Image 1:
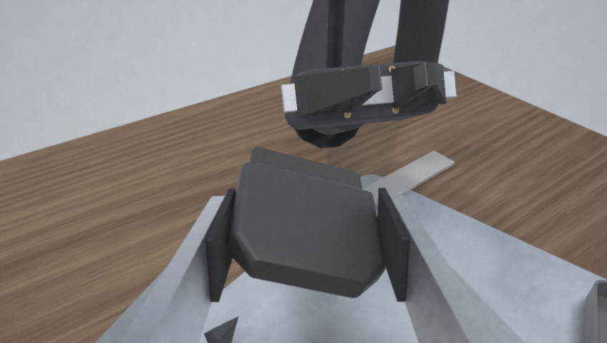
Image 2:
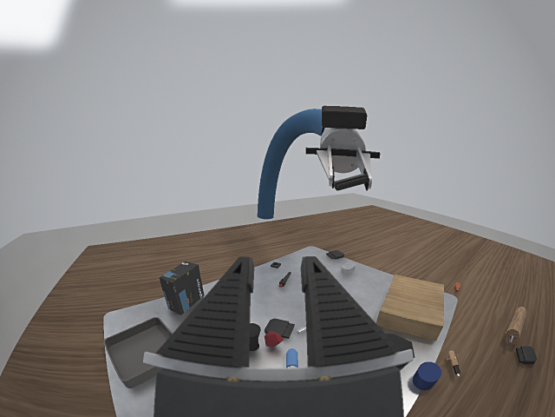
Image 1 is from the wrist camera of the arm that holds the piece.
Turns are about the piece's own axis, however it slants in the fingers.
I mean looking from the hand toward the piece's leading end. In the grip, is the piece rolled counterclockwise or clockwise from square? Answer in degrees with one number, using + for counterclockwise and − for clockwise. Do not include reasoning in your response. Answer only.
-19

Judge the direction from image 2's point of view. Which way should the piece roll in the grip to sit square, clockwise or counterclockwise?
clockwise

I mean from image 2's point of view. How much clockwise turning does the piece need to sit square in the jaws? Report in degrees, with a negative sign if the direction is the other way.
+19
